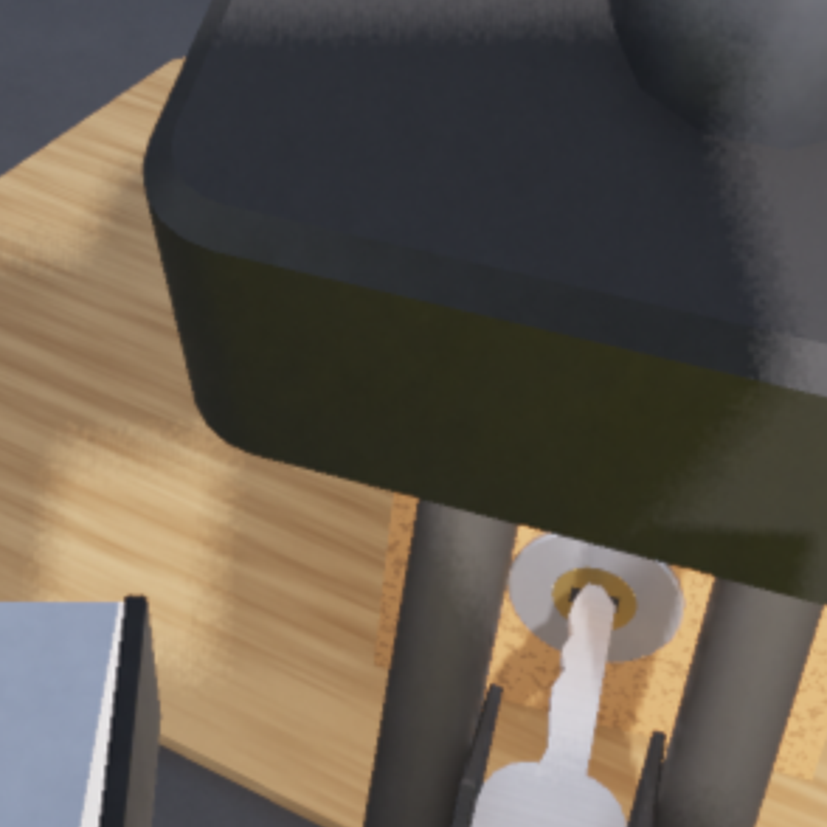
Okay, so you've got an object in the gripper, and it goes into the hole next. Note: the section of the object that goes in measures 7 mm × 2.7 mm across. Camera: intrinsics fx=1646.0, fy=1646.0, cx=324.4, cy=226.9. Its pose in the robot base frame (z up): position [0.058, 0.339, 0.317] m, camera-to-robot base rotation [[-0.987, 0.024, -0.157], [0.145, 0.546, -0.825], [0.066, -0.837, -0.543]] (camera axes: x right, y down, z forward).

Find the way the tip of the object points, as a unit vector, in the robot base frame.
[-0.39, -0.91, 0.13]
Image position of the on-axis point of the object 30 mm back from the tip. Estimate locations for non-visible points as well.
[561, 761]
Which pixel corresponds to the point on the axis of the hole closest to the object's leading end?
[592, 607]
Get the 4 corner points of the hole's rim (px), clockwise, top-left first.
[571, 586], [619, 598], [616, 613], [568, 601]
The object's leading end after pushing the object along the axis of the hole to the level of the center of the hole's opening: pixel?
[595, 582]
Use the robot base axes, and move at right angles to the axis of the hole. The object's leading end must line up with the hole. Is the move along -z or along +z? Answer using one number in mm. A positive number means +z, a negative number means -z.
-3.5
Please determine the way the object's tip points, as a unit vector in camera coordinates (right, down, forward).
[0.27, -0.62, 0.74]
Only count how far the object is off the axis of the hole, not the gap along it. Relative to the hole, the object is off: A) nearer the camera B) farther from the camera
A
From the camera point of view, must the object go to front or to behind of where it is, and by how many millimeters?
To behind, 3.5 mm
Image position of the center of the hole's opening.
[594, 599]
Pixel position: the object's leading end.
[593, 590]
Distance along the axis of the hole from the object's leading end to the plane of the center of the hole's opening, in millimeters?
1.8 mm
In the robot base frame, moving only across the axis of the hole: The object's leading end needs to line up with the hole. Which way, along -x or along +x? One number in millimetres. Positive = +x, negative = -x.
-0.4
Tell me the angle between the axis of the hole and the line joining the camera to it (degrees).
44°
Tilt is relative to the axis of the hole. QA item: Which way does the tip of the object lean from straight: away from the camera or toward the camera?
The tip leans 8° toward the camera.
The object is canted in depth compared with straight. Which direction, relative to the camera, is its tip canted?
Toward the camera
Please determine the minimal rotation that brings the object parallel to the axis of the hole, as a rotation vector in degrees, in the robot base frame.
[7, -3, -1]
